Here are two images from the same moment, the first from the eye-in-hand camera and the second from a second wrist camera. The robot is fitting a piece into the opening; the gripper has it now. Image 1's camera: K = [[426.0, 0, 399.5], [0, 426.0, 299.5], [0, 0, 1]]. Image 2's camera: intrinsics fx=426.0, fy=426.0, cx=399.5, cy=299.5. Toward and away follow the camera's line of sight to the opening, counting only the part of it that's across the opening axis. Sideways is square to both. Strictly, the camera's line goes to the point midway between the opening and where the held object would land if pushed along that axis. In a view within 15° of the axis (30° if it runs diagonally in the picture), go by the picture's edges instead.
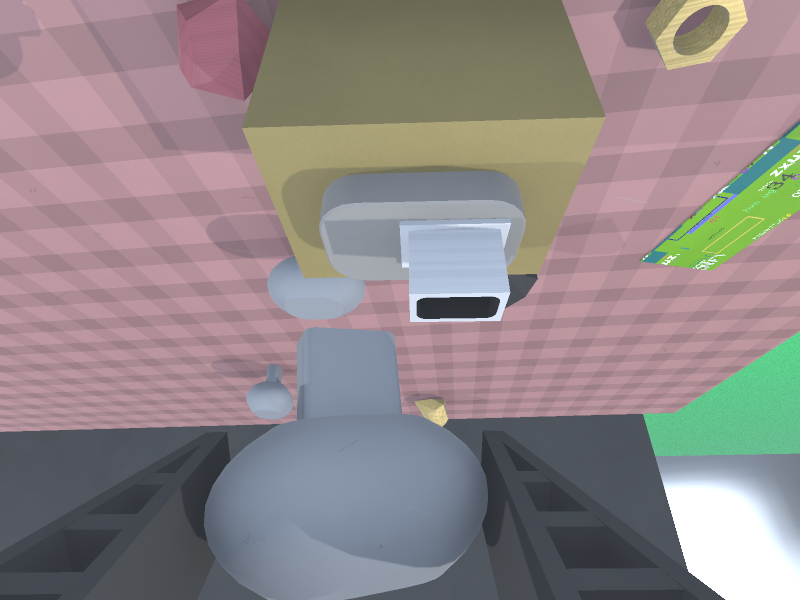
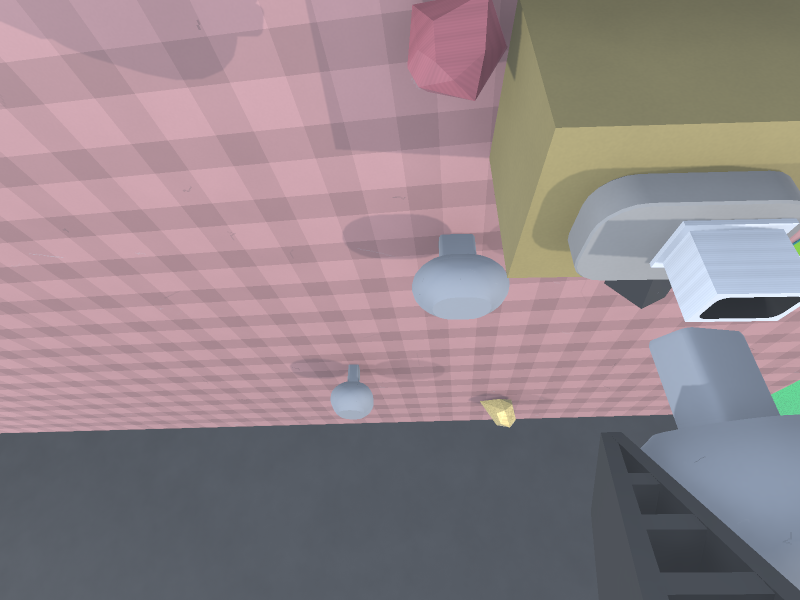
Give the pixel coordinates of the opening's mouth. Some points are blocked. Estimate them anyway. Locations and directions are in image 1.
(457, 308)

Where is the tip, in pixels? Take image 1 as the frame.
(346, 337)

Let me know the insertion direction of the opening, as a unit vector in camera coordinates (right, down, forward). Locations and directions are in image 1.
[0.00, -0.86, 0.51]

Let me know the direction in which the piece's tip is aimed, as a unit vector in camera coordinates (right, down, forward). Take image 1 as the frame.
[-0.10, -0.91, 0.41]

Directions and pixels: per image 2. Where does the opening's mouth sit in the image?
(748, 308)

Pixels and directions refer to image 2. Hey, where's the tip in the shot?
(694, 337)

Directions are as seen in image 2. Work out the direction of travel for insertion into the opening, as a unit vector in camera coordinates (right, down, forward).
[0.00, -0.86, 0.51]

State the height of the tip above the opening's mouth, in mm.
12.2 mm

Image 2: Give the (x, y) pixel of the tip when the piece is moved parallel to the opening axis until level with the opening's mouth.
(673, 281)

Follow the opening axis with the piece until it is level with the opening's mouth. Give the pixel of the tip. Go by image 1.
(350, 281)

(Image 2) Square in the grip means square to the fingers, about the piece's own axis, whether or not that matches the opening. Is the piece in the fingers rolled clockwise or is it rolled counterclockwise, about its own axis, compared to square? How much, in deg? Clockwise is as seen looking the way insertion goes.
Clockwise, 23°

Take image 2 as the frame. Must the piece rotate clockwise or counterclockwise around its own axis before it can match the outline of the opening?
Counterclockwise

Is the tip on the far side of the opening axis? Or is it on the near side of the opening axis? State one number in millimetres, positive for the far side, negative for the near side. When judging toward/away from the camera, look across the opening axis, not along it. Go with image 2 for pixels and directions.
-22.8

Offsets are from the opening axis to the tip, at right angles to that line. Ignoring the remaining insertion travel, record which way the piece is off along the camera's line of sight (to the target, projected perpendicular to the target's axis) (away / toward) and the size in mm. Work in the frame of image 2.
Toward, 22.8 mm

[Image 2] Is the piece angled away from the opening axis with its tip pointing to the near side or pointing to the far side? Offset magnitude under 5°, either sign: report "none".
Near side

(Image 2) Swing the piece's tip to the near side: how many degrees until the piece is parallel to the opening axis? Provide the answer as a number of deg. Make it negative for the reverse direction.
-8

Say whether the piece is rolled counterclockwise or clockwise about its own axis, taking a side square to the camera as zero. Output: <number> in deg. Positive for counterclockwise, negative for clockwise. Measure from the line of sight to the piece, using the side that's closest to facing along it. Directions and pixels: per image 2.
30

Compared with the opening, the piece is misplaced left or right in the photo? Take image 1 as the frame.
Left

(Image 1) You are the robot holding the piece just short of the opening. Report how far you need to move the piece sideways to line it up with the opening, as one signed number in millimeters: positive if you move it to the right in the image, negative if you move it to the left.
+22.5 mm
